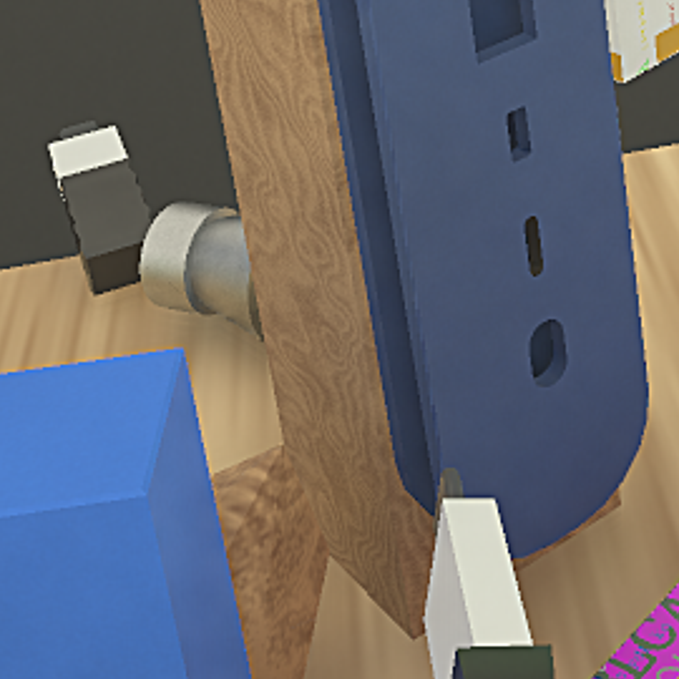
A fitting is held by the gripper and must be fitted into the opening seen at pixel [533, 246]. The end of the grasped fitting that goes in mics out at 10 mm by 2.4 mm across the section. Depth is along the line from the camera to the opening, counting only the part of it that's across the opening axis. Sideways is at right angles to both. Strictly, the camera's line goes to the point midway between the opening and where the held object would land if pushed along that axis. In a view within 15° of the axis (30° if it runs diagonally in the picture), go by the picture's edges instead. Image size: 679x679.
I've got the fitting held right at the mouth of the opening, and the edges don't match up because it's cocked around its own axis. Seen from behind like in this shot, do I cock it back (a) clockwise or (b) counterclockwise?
b

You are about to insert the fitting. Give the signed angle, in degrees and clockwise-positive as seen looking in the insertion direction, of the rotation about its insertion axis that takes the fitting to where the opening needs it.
-16°

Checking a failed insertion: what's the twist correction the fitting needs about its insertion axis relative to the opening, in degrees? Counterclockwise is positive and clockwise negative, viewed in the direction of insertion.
16°

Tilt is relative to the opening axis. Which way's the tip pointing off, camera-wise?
Away from the camera.

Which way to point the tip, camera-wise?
Toward the camera.

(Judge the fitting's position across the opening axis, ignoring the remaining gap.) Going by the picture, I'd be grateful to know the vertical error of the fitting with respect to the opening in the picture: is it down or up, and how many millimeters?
Down, 35 mm

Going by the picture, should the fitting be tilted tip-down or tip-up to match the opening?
tip-down

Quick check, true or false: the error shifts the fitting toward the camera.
True

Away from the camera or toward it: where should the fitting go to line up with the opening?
Away from it

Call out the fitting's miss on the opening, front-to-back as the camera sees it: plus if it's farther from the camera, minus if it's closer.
-13 mm
